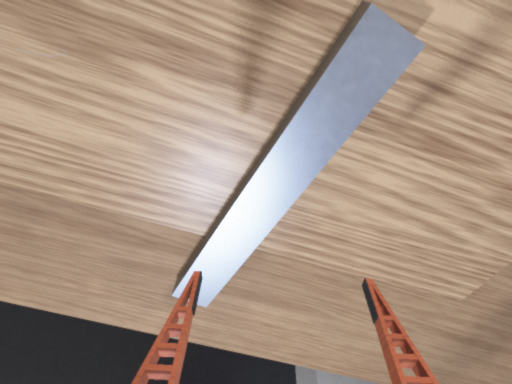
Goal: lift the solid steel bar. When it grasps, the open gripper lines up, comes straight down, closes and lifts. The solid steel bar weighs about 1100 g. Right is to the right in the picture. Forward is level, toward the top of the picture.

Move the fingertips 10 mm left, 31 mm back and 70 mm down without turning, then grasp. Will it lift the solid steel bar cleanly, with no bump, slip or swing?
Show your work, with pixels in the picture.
Open fingertips: (209, 225) and (315, 229)
Their height above the table: 7 mm
Way in: clear.
The fingers overlap it by 9 mm from their tips.
Width at the pads: 38 mm
Once gripped, the pads press on it about 25° from head-on.
Weight: about 1100 g
Center of mass: (260, 201), 29 mm horizontally from the middle of where it's gripped
That's more twist than the pads can resist.
Answer: No
